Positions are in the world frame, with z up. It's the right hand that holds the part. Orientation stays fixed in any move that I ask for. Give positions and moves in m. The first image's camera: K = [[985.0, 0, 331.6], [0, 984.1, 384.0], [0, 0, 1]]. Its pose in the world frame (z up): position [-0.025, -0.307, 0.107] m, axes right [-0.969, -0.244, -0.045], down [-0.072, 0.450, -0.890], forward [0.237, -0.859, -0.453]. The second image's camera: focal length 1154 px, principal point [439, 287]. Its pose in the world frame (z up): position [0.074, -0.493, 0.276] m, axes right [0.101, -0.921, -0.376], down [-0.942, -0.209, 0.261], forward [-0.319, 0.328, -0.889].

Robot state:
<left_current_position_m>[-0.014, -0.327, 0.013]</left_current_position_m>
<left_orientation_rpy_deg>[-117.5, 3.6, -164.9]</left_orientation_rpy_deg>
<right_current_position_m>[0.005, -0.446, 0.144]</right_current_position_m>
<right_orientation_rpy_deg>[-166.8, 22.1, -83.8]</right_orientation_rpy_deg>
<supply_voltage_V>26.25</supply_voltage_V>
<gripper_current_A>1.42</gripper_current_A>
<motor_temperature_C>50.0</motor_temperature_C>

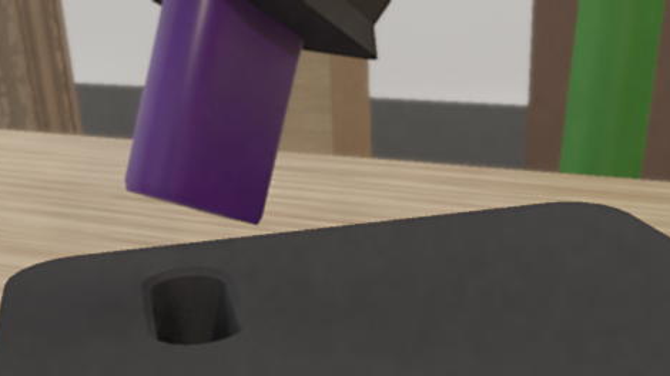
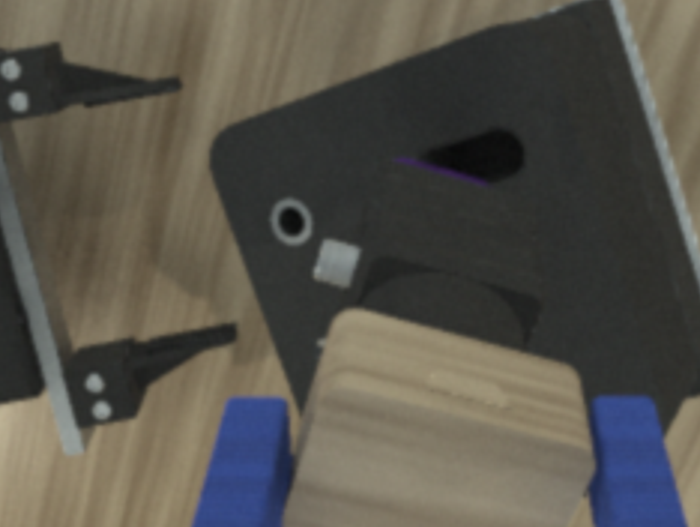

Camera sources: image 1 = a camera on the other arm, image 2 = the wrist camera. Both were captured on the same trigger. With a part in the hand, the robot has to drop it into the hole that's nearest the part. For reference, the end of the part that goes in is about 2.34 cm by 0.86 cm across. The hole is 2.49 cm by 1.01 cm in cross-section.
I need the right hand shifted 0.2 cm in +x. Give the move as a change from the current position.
[0.002, 0.000, 0.000]
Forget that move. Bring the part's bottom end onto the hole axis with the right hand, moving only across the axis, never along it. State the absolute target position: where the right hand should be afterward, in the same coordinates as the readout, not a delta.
[0.007, -0.447, 0.144]
